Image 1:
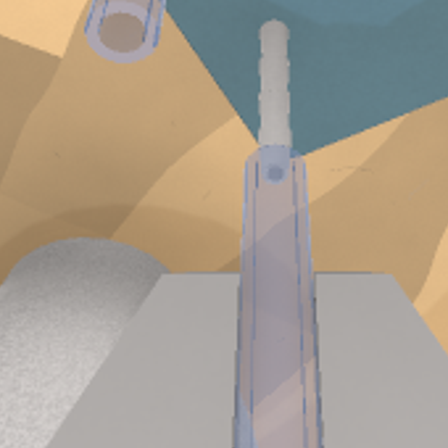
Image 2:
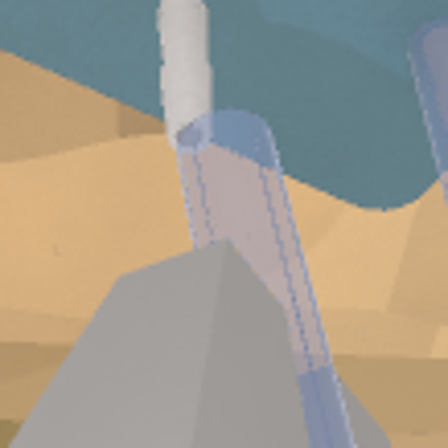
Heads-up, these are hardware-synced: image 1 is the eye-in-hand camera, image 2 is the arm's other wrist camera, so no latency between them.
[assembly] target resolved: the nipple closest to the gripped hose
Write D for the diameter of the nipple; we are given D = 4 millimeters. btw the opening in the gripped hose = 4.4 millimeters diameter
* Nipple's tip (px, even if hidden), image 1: [275, 173]
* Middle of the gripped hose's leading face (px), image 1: [275, 168]
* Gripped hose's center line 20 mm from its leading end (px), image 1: [276, 301]
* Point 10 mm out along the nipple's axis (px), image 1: [275, 239]
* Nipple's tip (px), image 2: [189, 137]
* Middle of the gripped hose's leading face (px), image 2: [224, 143]
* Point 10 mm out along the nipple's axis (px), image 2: [195, 243]
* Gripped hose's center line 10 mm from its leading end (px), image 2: [247, 246]
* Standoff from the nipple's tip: 0.002 m
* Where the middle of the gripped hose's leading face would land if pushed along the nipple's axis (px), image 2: [222, 122]
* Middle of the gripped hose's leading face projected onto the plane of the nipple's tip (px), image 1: [275, 155]
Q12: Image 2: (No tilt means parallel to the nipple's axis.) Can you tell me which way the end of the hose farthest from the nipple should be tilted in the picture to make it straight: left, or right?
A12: Left
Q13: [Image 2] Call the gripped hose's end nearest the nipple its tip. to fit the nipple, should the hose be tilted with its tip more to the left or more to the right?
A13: right
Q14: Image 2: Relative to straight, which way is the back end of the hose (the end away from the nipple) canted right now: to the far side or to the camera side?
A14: Camera side
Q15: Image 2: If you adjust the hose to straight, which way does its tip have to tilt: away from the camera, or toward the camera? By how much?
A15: Toward the camera, 2 degrees
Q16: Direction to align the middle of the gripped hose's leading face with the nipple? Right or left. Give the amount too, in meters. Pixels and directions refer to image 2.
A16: 0.002 m left
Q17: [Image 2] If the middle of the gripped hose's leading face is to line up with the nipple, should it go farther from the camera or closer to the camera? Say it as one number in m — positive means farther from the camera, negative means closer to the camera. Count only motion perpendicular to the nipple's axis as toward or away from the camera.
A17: +0.001
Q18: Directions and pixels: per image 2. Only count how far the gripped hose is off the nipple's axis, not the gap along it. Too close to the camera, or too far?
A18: Too close.
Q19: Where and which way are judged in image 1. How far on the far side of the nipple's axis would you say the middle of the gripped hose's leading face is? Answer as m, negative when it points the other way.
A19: -0.003
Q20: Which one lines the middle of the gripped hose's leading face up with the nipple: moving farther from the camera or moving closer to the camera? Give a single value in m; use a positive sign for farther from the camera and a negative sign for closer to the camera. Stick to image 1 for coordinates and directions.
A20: +0.003
